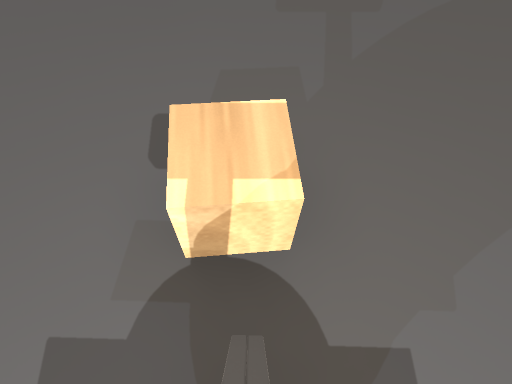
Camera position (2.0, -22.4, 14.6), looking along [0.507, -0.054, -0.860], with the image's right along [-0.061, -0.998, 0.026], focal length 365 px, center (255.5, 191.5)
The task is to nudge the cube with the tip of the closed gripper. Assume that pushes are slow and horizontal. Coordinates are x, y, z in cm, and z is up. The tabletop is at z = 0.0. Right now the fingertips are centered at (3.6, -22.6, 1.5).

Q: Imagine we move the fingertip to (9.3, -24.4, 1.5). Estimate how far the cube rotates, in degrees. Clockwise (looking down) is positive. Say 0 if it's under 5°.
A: -31

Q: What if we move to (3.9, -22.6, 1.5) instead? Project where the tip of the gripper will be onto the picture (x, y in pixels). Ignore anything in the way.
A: (246, 340)

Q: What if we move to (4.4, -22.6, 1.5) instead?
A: (245, 325)

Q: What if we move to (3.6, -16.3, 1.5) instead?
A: (52, 363)

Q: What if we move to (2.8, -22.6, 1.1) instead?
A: (247, 380)

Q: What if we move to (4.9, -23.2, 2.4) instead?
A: (262, 303)
